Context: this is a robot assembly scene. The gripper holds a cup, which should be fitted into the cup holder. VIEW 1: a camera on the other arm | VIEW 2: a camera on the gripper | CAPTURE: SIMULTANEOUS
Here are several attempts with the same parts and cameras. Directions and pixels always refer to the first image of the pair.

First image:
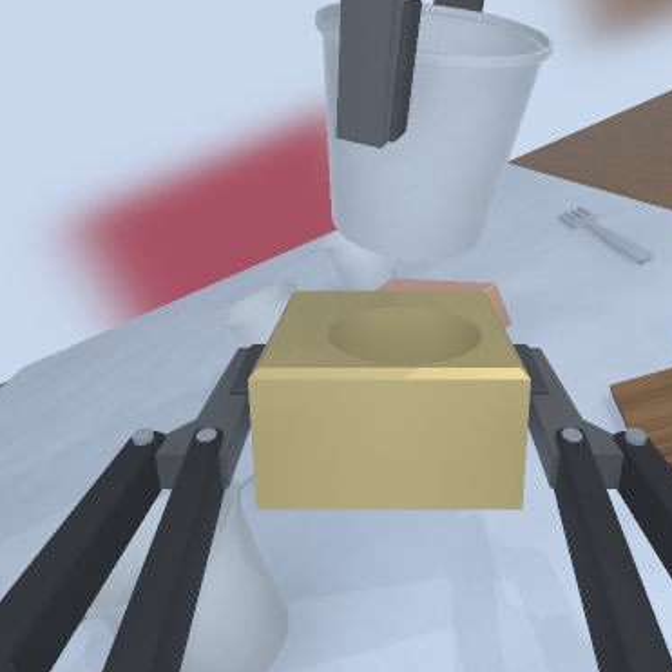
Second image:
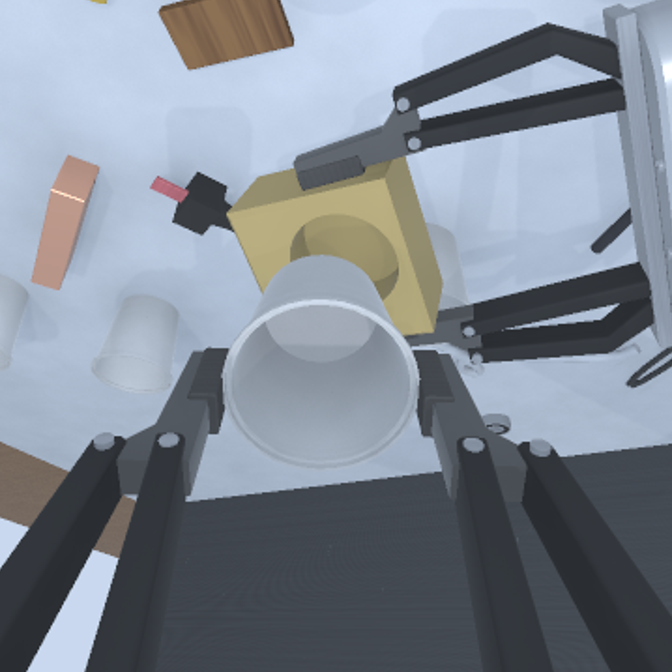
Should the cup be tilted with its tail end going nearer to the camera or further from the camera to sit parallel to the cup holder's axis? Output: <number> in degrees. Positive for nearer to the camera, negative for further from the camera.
-18
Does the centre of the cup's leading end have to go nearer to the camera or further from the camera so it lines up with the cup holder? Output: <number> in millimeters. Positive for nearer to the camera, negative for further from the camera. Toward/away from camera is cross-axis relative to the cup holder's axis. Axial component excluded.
-0.2
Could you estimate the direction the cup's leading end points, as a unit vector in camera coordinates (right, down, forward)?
[-0.10, 0.84, 0.53]

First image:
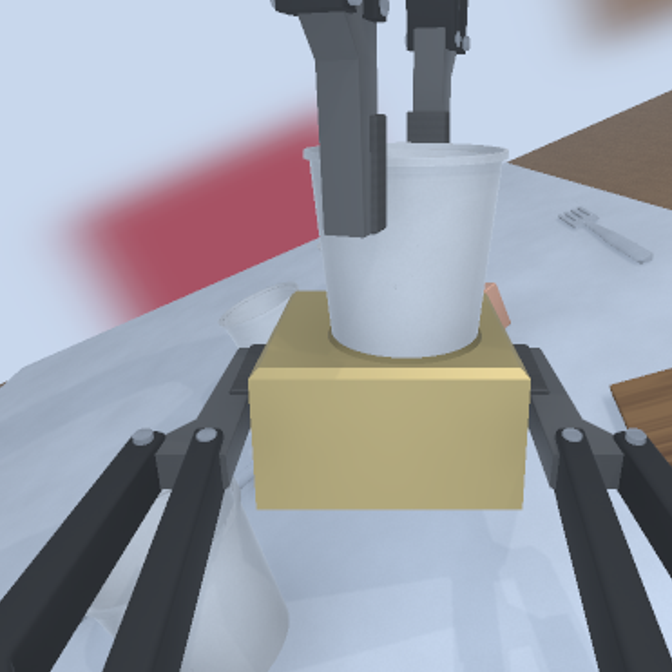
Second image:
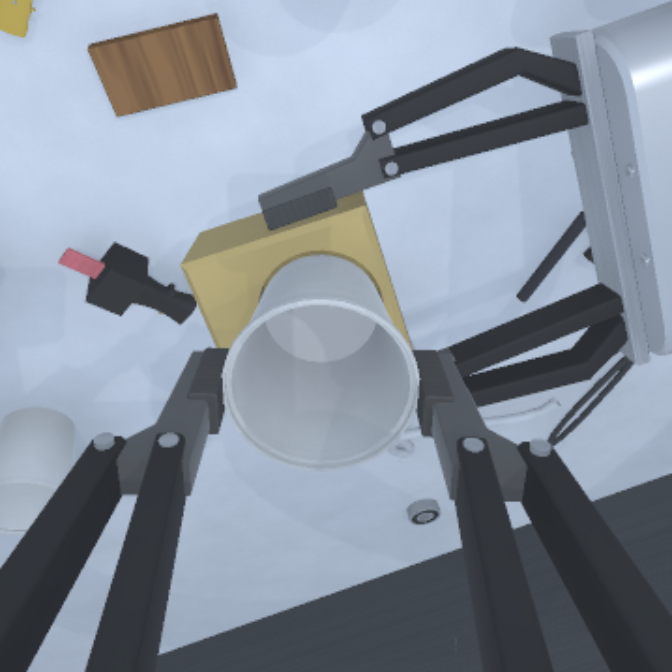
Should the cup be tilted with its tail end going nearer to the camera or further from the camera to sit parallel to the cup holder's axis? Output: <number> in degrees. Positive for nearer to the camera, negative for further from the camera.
0
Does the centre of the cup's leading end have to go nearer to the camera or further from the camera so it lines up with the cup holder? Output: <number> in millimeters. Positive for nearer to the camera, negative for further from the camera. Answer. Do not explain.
0.0
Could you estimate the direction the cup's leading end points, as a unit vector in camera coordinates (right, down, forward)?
[0.00, 0.97, 0.25]

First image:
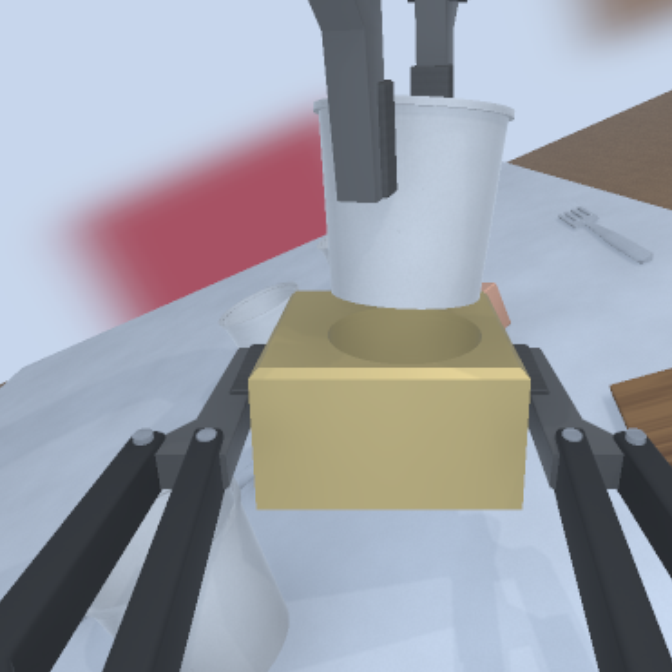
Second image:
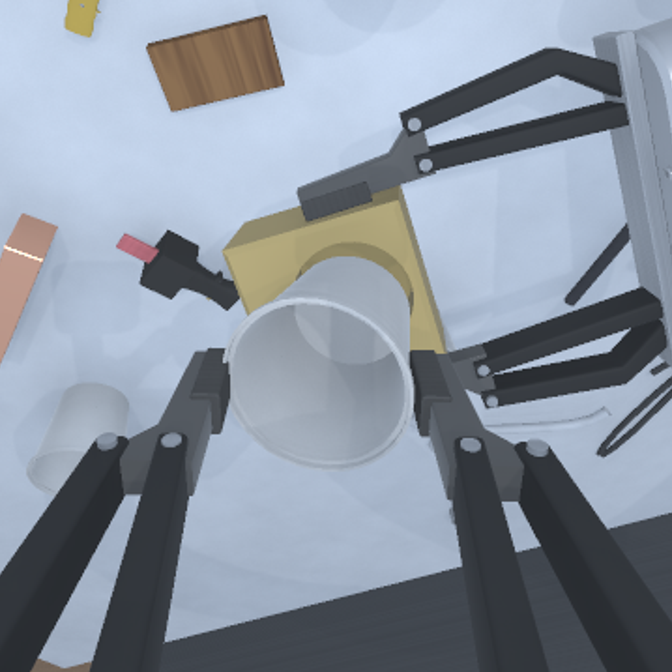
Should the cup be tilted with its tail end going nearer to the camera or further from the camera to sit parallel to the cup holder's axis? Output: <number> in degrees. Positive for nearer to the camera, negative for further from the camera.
7
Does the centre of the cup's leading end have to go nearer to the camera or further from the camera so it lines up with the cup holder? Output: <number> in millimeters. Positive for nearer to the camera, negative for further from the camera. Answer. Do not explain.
0.1
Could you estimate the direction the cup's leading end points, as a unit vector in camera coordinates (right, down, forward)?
[-0.04, 0.99, 0.13]

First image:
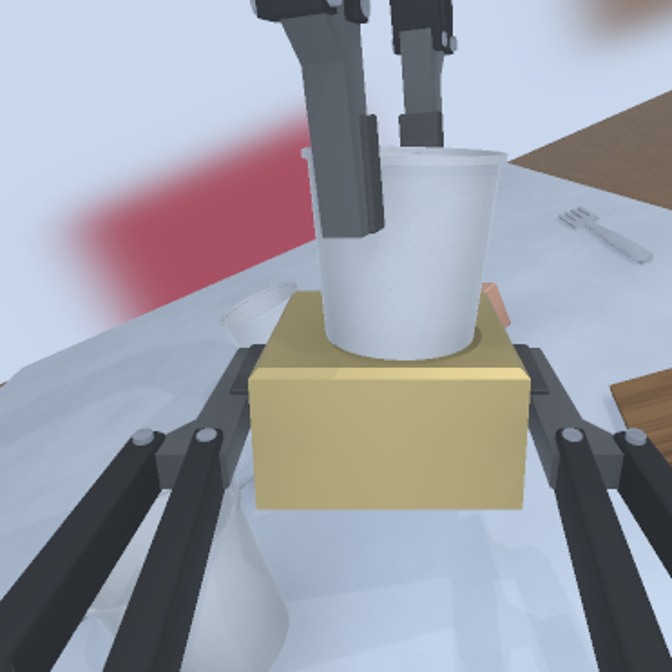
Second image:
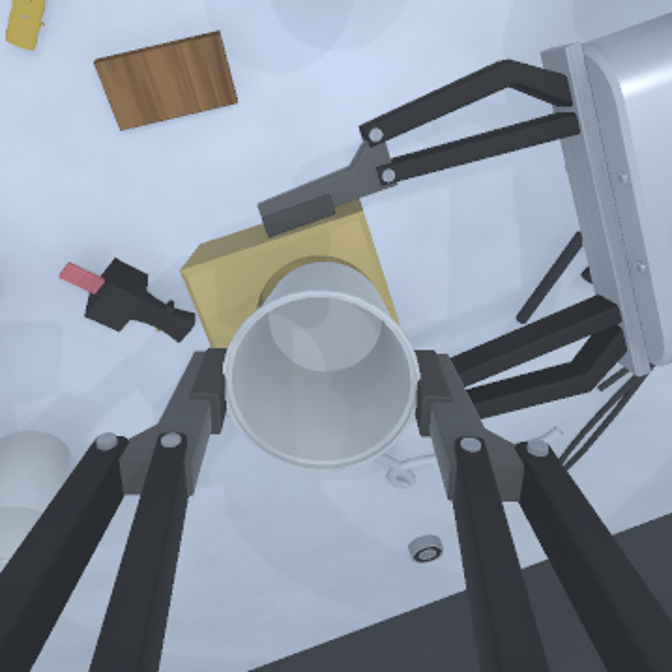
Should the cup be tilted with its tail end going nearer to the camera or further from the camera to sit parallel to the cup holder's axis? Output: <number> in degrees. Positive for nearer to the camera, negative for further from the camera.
2
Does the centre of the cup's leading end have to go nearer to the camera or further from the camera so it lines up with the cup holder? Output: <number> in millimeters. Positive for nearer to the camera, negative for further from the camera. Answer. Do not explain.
-1.8
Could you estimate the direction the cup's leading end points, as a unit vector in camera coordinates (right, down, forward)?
[-0.02, 0.97, 0.22]
